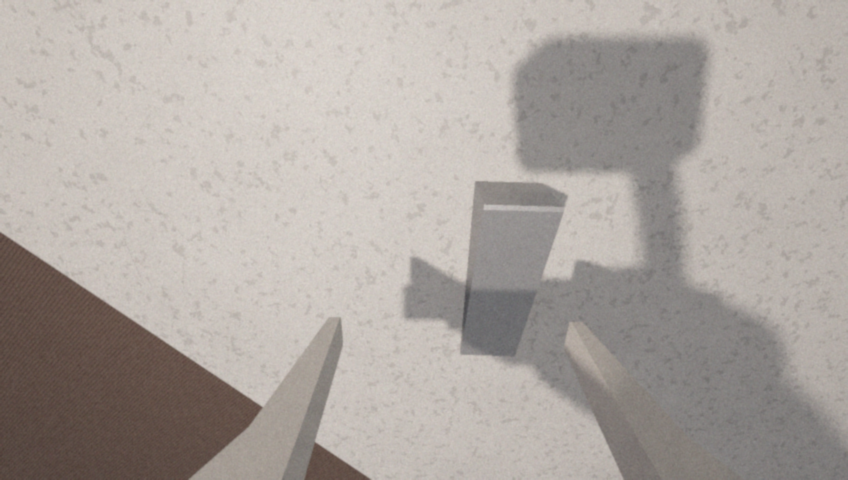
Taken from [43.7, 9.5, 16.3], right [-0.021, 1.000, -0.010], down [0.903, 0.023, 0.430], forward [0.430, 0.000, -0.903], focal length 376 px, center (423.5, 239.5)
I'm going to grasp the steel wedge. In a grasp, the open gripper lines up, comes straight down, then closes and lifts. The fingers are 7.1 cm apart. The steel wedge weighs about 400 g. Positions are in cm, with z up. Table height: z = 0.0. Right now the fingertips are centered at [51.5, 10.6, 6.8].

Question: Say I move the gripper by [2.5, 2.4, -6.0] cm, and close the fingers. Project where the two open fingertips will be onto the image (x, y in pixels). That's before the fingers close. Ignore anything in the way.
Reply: [420, 292] and [565, 295]

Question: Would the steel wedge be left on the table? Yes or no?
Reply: No

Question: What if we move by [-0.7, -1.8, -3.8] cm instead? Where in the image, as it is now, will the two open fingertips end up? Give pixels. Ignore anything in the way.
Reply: [315, 254] and [493, 257]

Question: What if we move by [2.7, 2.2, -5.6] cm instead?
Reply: [415, 300] and [562, 303]

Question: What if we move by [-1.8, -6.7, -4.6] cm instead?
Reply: [197, 216] and [372, 220]

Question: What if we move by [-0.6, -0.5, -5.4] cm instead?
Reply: [354, 239] and [516, 242]

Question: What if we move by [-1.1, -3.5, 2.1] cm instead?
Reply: [182, 345] and [463, 351]

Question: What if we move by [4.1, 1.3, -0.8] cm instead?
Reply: [388, 402] and [574, 406]

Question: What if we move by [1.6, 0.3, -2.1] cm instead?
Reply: [365, 327] and [549, 331]

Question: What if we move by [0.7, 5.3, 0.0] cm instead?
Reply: [507, 350] and [726, 355]
